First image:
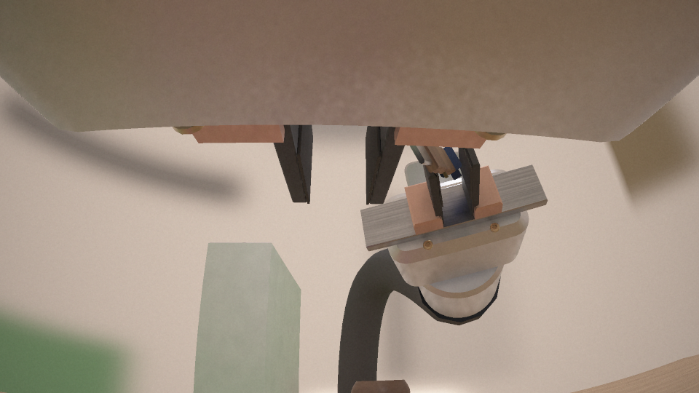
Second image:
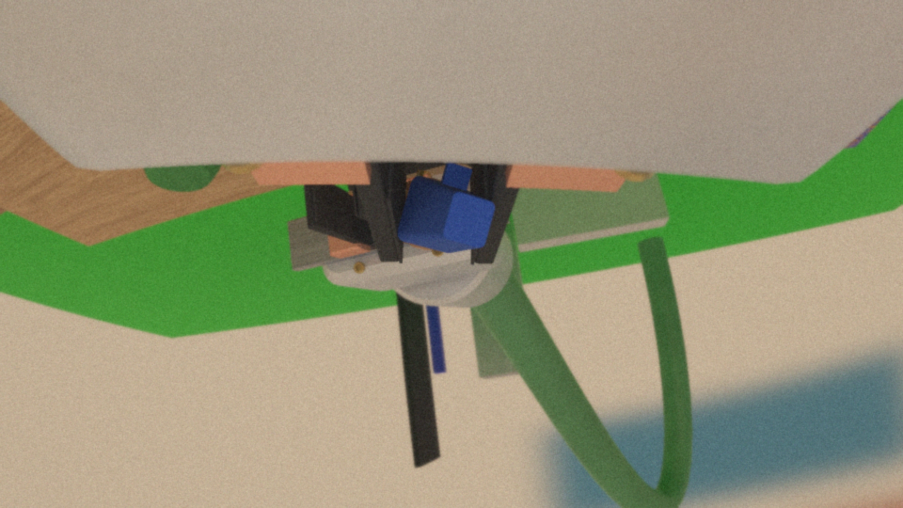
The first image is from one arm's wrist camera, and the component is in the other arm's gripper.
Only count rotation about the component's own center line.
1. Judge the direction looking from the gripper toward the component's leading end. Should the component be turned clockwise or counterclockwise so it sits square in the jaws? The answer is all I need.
Counterclockwise
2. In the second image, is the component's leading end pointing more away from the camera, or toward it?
Away
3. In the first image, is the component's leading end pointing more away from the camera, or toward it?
Toward
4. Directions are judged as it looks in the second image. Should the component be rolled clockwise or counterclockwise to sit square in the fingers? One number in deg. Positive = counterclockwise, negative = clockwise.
15
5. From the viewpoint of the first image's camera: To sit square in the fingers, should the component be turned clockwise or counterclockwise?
Clockwise
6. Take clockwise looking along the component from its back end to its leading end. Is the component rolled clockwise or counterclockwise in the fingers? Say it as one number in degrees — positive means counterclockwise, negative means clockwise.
-15
